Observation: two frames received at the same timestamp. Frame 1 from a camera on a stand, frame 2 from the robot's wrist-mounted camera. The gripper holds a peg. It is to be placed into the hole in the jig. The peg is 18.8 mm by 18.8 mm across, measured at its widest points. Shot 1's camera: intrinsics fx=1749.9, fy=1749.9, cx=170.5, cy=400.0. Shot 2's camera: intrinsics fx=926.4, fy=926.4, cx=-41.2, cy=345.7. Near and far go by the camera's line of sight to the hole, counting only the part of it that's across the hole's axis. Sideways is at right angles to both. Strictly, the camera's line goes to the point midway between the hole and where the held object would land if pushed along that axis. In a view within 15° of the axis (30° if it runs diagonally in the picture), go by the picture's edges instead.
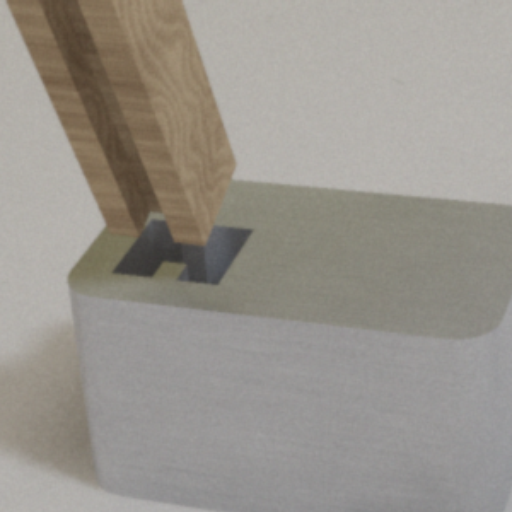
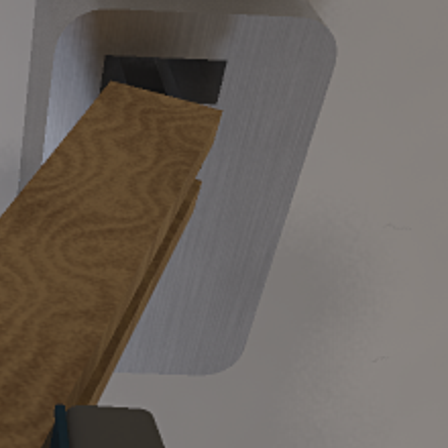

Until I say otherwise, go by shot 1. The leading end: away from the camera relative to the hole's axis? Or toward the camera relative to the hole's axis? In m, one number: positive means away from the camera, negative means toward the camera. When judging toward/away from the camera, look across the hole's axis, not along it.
-0.0017
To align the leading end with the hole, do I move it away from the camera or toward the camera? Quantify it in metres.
away, 0.0017 m
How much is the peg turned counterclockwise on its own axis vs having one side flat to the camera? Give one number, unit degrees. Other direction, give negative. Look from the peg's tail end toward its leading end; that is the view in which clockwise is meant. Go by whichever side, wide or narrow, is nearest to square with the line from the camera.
-36
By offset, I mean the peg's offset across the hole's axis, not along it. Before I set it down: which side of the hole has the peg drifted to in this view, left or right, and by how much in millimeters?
Left, 0.7 millimeters
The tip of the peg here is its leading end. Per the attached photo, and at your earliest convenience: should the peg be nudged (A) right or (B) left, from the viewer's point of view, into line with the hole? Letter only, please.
A
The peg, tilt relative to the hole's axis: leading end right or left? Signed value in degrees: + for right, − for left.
10
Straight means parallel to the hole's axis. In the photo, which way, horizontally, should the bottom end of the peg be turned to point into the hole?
Left
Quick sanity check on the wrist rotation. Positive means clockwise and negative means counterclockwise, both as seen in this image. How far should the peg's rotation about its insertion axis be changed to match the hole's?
-2°
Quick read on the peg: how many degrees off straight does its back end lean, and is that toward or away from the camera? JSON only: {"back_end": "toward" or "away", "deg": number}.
{"back_end": "toward", "deg": 22}
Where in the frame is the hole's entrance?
(183, 251)
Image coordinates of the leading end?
(175, 202)
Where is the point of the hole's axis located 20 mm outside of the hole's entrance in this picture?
(174, 155)
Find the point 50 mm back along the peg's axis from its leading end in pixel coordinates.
(99, 8)
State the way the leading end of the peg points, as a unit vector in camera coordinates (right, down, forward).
[0.24, 0.53, 0.81]
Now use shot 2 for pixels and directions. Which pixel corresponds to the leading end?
(154, 144)
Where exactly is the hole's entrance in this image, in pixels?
(155, 114)
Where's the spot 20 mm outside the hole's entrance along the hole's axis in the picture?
(173, 171)
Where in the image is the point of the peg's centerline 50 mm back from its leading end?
(55, 301)
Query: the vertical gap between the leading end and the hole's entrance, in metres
0.0113 m
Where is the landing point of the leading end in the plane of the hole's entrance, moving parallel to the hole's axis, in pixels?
(145, 113)
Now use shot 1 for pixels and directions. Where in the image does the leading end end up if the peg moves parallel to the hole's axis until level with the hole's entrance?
(180, 255)
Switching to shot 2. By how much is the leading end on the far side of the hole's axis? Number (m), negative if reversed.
-0.0008
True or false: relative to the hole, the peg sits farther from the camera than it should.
False
